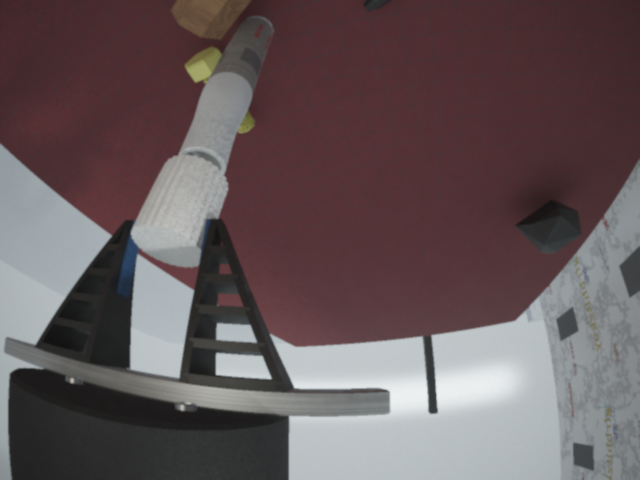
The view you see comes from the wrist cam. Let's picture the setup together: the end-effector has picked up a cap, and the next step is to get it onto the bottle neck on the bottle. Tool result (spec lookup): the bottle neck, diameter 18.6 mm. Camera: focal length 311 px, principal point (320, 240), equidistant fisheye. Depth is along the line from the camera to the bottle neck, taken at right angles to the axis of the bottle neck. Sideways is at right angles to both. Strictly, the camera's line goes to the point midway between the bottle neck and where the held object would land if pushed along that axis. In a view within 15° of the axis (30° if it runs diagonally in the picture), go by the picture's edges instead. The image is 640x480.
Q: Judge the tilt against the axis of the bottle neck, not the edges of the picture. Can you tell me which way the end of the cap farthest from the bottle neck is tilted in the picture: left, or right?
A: Left
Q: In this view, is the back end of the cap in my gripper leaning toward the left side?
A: Yes
